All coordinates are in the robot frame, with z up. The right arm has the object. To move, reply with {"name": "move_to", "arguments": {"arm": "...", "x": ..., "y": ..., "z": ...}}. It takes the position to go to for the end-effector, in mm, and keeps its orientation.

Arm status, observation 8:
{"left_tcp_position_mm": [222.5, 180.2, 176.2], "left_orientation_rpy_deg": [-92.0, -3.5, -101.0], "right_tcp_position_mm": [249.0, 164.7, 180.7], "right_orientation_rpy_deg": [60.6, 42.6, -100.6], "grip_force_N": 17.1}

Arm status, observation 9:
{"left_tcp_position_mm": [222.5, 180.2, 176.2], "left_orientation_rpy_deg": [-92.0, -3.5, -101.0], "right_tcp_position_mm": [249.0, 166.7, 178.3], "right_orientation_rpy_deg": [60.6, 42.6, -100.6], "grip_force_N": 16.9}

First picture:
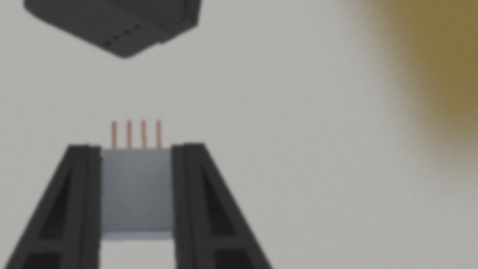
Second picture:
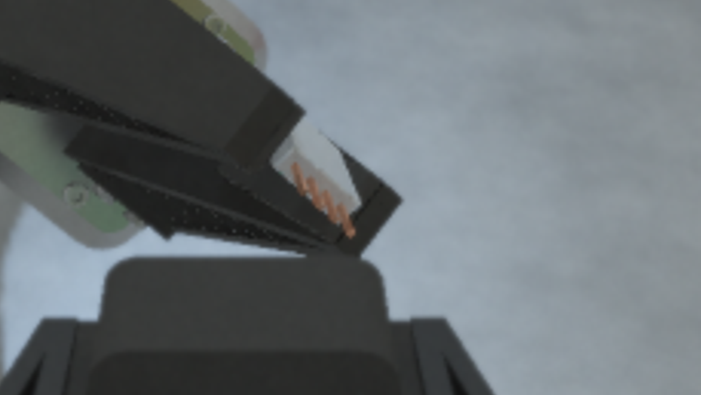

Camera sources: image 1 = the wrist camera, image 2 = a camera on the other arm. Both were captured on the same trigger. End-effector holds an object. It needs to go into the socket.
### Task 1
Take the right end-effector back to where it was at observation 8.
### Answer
{"name": "move_to", "arguments": {"arm": "right", "x": 249.0, "y": 164.7, "z": 180.7}}
